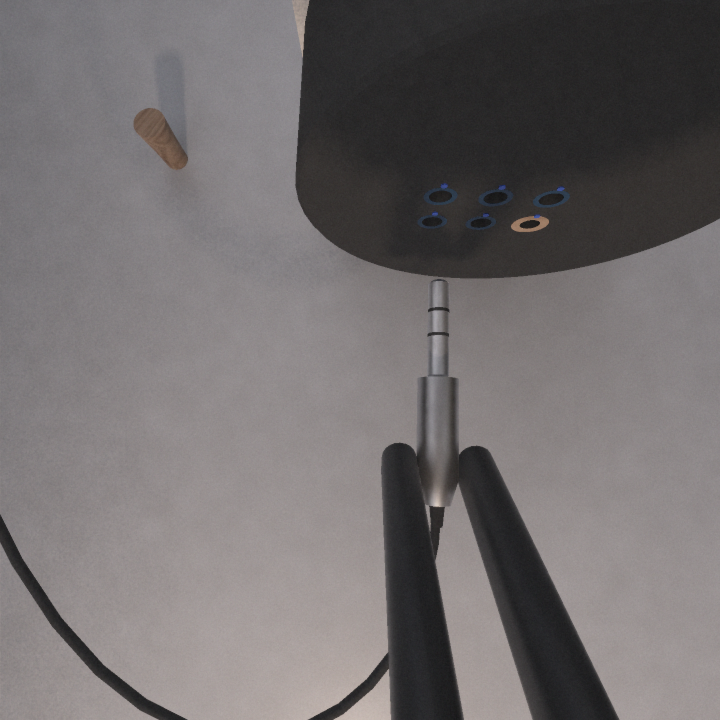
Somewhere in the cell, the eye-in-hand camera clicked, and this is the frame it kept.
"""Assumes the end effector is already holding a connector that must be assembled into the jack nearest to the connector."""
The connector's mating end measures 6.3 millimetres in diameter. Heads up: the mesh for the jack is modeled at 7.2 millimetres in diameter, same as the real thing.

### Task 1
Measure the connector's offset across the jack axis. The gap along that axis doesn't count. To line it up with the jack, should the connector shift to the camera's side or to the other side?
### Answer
the camera's side
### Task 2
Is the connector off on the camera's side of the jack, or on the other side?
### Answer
the other side
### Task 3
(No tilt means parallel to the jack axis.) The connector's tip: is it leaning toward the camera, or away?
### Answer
away
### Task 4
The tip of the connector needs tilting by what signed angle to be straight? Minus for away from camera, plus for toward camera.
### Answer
+2°
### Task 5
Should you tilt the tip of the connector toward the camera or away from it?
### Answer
toward
